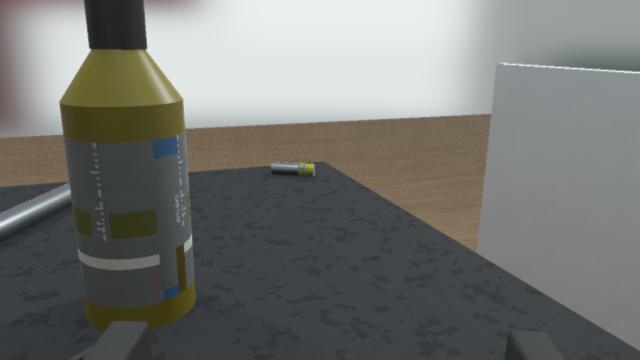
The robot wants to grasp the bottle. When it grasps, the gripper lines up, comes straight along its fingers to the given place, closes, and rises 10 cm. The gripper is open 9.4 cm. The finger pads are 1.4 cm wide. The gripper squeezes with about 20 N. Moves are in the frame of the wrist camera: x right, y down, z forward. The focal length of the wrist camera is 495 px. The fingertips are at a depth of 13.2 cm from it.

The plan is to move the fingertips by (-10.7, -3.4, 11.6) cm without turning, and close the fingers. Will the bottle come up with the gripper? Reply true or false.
false

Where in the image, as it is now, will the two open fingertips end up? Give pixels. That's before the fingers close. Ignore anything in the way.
(18, 202) and (204, 206)
